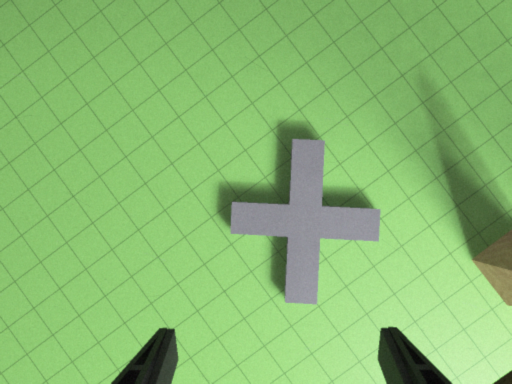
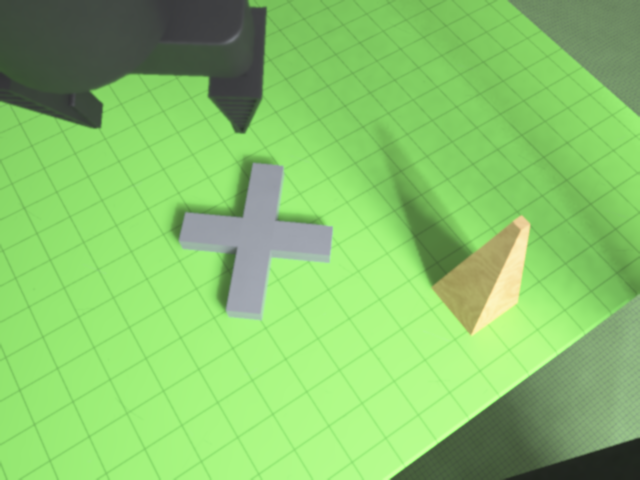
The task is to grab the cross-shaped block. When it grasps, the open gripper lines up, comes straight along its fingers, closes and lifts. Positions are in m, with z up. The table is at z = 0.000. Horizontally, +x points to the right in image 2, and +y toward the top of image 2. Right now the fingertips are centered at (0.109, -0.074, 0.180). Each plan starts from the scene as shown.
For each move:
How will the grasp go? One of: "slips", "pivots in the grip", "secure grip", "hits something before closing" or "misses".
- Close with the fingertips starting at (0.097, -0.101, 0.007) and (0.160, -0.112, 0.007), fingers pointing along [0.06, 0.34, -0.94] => secure grip
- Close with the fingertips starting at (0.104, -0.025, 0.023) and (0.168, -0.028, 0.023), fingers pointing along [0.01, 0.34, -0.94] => misses
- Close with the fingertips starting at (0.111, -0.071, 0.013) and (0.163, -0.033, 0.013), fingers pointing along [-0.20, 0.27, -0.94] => slips
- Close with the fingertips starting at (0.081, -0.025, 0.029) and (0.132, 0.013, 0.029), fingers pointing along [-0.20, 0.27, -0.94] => misses
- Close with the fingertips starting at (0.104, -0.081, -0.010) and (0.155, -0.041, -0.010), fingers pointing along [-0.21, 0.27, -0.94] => hits something before closing
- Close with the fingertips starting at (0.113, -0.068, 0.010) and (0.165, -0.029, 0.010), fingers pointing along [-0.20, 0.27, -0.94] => secure grip
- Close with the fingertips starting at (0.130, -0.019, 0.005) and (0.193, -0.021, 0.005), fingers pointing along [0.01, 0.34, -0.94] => hits something before closing
